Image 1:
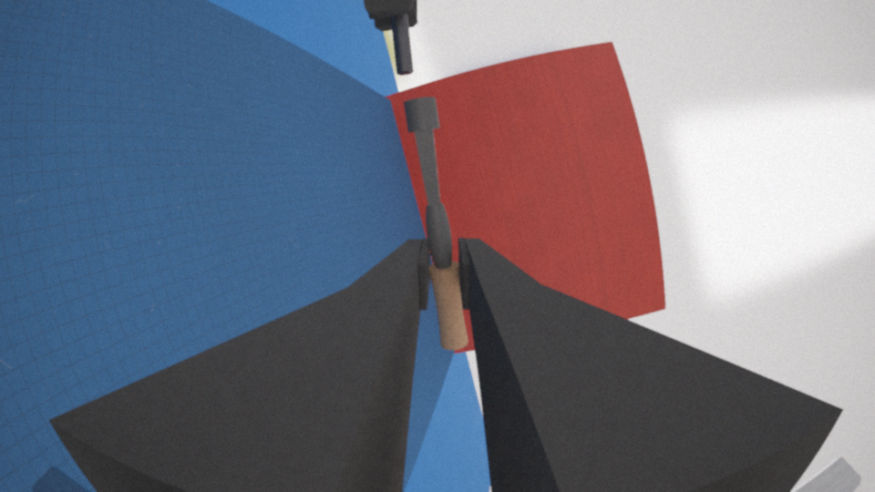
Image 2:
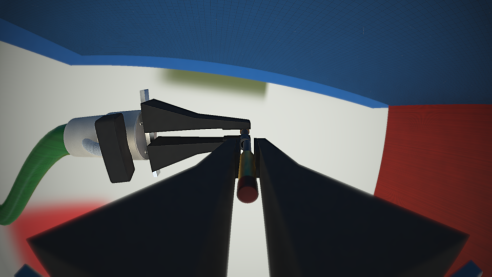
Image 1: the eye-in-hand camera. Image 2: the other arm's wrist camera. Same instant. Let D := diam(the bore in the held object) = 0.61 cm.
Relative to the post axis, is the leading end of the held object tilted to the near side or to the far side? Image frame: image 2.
Near side
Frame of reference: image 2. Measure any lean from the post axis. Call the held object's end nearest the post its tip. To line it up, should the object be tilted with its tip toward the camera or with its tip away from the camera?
Tilt it 2° with its tip away from the camera.
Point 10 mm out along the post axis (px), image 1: [408, 102]
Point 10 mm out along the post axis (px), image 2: [247, 139]
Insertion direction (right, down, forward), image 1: [-0.11, -0.95, -0.29]
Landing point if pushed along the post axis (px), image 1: [416, 71]
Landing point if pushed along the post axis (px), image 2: [244, 148]
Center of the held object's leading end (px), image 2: [244, 144]
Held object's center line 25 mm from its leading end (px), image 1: [430, 174]
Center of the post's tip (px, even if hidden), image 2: [247, 143]
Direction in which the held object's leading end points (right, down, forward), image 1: [-0.14, -0.95, -0.28]
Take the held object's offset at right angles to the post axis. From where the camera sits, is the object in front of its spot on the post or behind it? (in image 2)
behind
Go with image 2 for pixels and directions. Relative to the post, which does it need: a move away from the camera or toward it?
toward
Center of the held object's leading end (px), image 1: [419, 99]
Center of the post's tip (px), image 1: [405, 73]
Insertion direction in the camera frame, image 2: [0.00, 0.24, -0.97]
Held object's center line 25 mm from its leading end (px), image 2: [244, 137]
